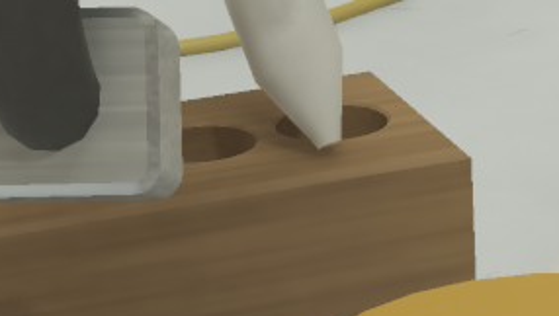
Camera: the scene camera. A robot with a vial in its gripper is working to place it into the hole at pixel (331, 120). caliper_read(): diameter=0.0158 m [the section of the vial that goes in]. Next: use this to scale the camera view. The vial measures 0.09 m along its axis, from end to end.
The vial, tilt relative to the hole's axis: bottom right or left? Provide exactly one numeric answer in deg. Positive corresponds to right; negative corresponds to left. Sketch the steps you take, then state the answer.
Bottom at (329, 144)
20 mm back along its center line: (286, 33)
If it were straight, that would be at (322, 30)
The difference has a component of 36.5 px left
At about 6.0 px/mm, that's 36.5 / 6.0 = 6.1 mm
Its upper end leans asin(6.1 / 20) = 18° that way, so its bottom points right
Answer: 18
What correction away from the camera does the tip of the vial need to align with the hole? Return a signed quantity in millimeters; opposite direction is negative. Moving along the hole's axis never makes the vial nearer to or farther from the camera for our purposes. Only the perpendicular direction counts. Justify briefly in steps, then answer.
Bottom at (329, 144), hole at (331, 120)
Gap along the axis ≈ 2.3 mm
Pushed straight in, it lands at (330, 157)
Its miss has a component of 36.9 px closer to the camera
Scale that way ≈ 1.93 px/mm
Offset = 36.9 / 1.93 = 19.1 mm
Answer: 19.1
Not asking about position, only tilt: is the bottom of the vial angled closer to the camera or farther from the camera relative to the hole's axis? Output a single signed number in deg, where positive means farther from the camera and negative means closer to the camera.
-26
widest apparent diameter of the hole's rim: 112 px
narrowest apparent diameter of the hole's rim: 37 px
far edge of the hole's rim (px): (330, 102)
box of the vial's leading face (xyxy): [319, 140, 340, 149]
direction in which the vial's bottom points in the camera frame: [0.36, 0.93, 0.00]
